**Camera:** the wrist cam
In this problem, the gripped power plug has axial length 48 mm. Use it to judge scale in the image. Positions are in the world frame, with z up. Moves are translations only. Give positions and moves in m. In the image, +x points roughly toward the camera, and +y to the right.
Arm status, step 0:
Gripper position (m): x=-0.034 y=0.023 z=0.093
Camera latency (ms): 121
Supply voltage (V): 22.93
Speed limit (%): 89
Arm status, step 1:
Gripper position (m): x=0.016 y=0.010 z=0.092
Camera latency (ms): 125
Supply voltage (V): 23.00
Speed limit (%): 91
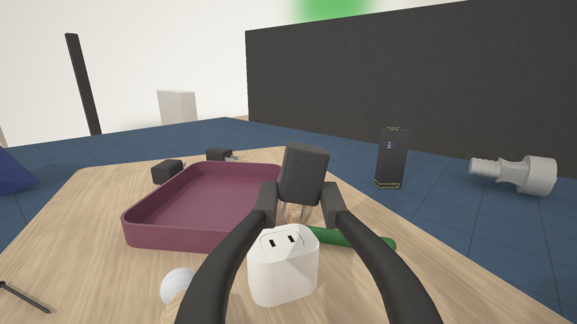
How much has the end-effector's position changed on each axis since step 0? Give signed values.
x=0.050 y=-0.013 z=-0.001
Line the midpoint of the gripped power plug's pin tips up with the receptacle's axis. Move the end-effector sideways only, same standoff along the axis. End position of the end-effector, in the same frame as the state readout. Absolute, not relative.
x=0.023 y=0.004 z=0.092
